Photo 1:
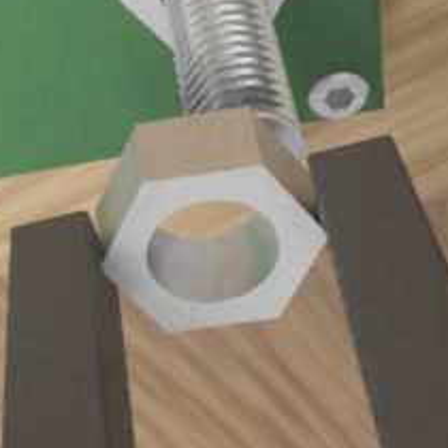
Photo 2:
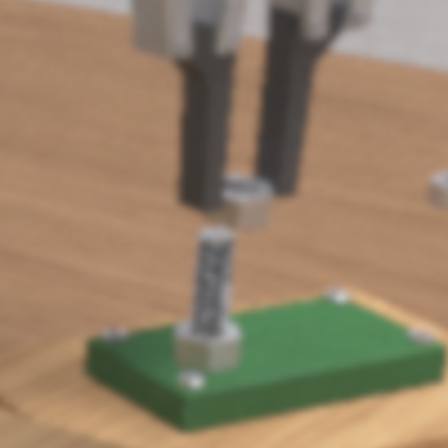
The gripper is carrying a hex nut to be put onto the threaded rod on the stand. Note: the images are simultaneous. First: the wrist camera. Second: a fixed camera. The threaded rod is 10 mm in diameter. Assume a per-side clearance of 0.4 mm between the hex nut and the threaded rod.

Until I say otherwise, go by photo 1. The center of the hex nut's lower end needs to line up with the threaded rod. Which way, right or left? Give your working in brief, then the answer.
Leading end at [202, 190], threaded rod at [249, 156]
Gap along the axis ≈ 3.8 mm
Pushed straight on, it lands at [197, 160]
Its miss has a component of 51.9 px left
Scale that way ≈ 11.64 px/mm
Offset = 51.9 / 11.64 = 4.5 mm
=> right
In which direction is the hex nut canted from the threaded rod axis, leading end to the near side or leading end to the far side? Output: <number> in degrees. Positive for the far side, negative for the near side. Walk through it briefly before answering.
If it were straight, the hex nut would be seen about 44° from end-on
It's seen about 37° from end-on
Its tail end leans 44 - 37 = 7° to the near side, so its leading end points to the far side
=> 7
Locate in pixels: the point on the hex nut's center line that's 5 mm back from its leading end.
[208, 226]
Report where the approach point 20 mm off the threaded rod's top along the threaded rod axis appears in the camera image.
[287, 328]
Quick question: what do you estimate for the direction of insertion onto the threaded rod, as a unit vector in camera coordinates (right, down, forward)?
[0.00, -0.70, 0.71]
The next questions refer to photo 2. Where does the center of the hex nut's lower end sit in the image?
[233, 217]
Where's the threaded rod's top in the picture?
[216, 233]
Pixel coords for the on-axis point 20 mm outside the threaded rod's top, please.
[223, 158]
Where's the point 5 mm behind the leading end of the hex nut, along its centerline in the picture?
[237, 199]
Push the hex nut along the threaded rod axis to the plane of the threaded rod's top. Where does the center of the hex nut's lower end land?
[232, 232]
